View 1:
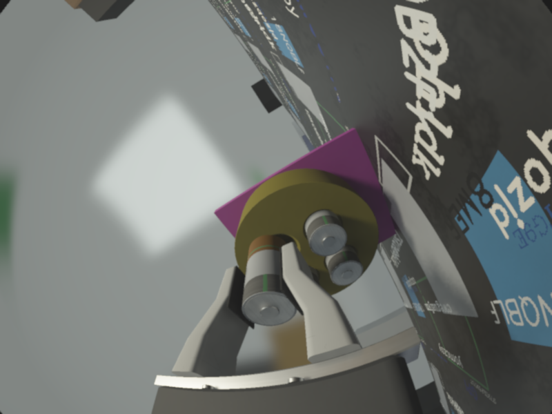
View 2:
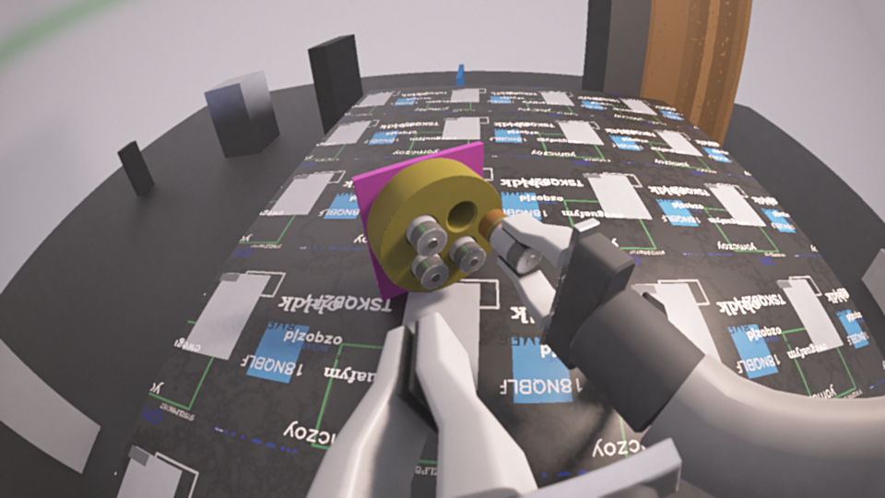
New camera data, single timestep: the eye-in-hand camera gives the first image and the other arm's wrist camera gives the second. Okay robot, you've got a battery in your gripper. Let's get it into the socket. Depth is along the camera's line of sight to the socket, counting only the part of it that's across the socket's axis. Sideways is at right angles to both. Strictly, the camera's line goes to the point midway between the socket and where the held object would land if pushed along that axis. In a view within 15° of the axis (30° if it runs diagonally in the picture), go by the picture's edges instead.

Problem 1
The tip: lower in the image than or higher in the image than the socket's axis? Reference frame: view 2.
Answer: Higher
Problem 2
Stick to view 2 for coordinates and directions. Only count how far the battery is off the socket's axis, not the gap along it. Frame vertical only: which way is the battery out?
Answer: Toward the top
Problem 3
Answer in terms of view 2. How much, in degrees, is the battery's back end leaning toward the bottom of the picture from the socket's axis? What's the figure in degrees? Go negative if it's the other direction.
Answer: 0
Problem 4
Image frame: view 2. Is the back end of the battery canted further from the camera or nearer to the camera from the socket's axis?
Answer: Further
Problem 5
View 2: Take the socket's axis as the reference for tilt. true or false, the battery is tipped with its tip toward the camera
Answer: true
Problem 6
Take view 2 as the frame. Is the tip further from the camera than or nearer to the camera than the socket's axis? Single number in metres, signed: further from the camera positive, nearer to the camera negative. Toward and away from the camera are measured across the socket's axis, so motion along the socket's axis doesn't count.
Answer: 0.009
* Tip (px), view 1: (268, 251)
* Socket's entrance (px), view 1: (280, 249)
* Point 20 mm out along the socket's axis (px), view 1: (281, 267)
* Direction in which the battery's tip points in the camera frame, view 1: [-0.04, -0.40, 0.91]
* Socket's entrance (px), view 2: (462, 216)
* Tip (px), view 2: (490, 222)
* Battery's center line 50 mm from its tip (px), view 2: (530, 260)
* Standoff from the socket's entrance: 0.019 m
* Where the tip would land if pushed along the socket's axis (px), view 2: (478, 210)
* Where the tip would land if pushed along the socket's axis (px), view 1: (269, 235)
